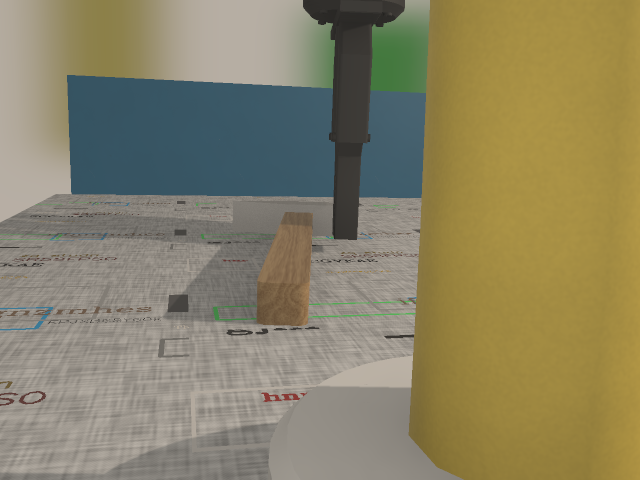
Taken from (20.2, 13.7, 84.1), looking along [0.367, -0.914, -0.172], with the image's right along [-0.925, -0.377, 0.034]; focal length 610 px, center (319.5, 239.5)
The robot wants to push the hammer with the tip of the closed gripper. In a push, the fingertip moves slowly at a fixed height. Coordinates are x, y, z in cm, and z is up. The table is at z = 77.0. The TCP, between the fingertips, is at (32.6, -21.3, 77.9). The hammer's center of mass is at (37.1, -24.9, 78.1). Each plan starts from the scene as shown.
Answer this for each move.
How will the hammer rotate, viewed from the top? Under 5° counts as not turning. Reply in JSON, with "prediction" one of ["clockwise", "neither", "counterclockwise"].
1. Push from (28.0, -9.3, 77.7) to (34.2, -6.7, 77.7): {"prediction": "clockwise"}
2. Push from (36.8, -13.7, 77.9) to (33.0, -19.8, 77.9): {"prediction": "counterclockwise"}
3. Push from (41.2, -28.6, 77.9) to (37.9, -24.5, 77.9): {"prediction": "counterclockwise"}
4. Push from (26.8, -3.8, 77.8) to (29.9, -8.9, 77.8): {"prediction": "neither"}
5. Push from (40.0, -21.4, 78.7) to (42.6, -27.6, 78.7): {"prediction": "clockwise"}
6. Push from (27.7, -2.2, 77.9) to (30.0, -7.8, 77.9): {"prediction": "neither"}
